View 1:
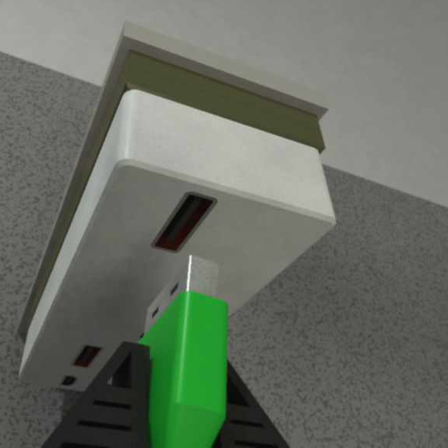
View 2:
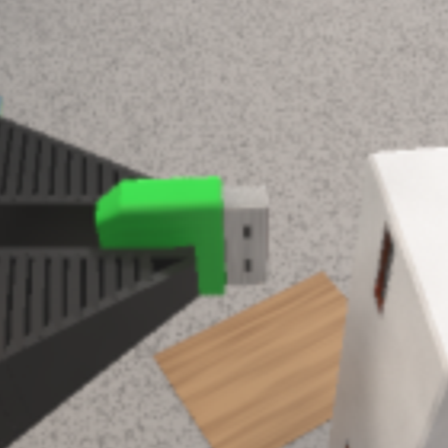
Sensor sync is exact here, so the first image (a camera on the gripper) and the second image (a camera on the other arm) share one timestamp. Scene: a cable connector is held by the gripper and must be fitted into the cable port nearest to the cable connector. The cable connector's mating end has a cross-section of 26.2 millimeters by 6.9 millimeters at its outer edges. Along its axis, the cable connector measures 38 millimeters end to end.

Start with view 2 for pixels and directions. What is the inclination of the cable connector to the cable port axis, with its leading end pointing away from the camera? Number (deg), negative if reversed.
-3

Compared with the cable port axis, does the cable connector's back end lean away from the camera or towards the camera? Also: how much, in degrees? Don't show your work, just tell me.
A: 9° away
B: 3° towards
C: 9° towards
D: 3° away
D

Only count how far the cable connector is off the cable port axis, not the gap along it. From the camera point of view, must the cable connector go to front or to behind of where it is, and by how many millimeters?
To behind, 5.3 mm

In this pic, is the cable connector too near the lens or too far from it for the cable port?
Too near

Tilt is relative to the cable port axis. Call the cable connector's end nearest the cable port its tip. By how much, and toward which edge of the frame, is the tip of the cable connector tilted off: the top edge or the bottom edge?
5° toward the bottom edge

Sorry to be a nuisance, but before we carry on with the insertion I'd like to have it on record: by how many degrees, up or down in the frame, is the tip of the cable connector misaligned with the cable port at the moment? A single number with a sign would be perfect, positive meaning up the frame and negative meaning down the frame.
-5°

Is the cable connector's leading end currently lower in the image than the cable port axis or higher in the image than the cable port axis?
Higher

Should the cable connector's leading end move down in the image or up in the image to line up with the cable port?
Down
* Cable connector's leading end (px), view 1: (180,287)
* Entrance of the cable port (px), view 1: (182,224)
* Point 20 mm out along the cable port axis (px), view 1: (182,286)
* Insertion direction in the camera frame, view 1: [0.03, -0.79, 0.61]
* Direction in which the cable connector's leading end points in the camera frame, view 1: [0.12, -0.75, 0.64]
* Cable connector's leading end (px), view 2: (267,237)
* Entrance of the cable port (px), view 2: (383,272)
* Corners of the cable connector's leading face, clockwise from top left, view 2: (267,185), (269,207), (267,284), (266,262)
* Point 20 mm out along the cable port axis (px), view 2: (302,282)
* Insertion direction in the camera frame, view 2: [0.98, -0.13, 0.12]
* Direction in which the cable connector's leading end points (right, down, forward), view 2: [1.00, -0.04, 0.07]
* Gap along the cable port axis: 27.6 mm
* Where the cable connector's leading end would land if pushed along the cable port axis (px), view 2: (383,223)
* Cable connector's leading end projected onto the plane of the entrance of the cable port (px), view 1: (180,196)

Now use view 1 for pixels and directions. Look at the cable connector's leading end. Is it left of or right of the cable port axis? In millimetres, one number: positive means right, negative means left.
-0.4
